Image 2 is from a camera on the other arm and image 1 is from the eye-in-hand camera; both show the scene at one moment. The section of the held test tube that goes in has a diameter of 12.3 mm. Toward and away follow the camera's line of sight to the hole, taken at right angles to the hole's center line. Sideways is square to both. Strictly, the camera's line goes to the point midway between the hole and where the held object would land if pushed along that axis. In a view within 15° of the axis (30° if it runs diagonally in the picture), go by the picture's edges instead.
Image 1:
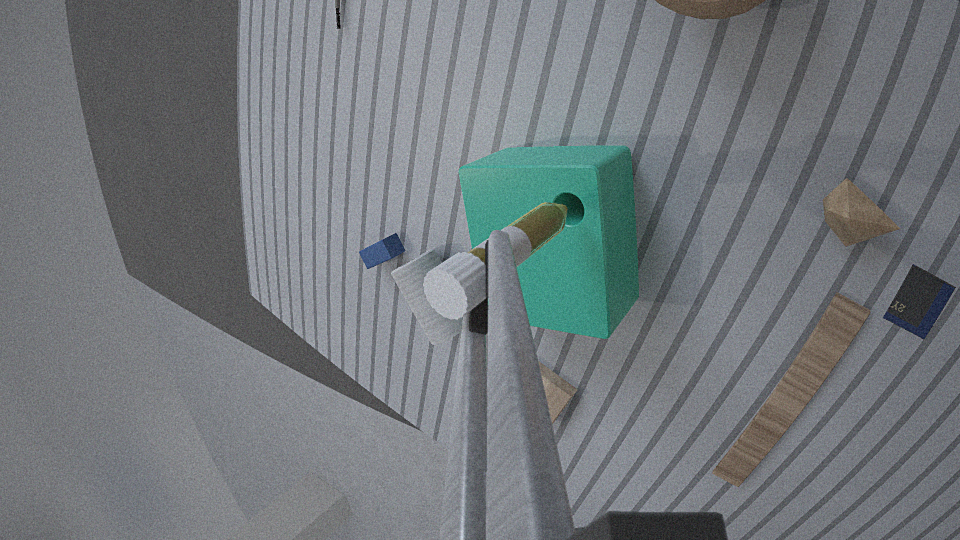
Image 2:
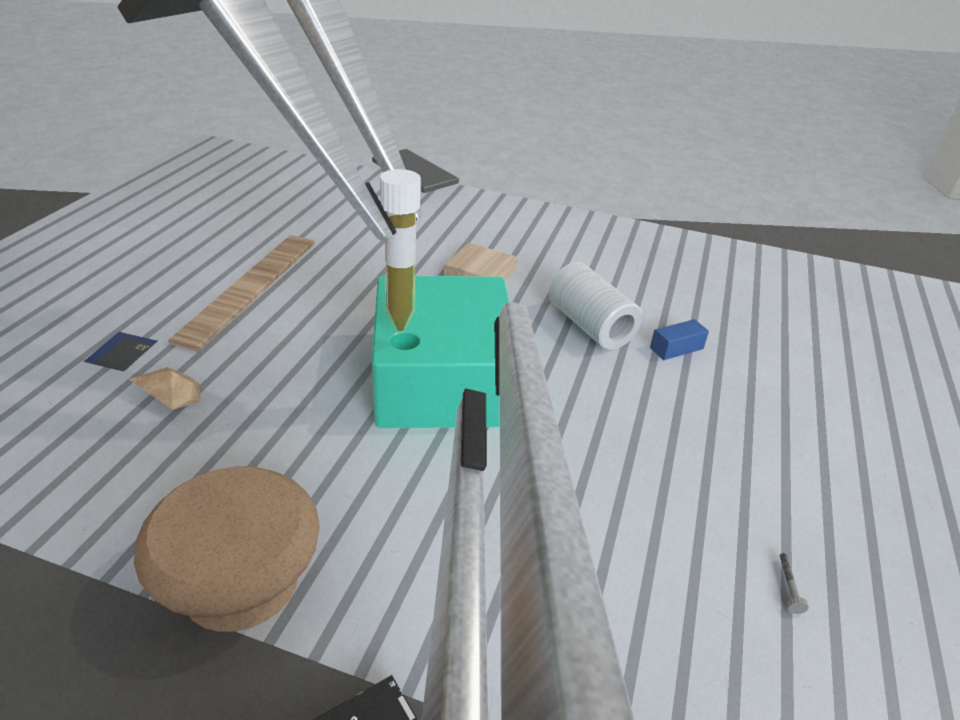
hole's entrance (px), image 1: (568, 209)
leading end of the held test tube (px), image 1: (563, 208)
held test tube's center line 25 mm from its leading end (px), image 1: (530, 232)
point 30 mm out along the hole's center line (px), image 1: (530, 236)
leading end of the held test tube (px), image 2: (400, 331)
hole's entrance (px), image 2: (404, 340)
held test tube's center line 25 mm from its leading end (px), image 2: (400, 282)
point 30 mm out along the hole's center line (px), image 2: (404, 283)
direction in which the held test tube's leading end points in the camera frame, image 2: [-0.07, 0.80, 0.60]
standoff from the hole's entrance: 7 mm
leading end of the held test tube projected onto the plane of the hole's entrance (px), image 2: (400, 344)
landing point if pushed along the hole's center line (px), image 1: (571, 202)
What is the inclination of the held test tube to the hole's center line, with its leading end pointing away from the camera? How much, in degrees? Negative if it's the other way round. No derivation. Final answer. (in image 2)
-1
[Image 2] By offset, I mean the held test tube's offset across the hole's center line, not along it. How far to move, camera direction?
3 mm away from the camera.
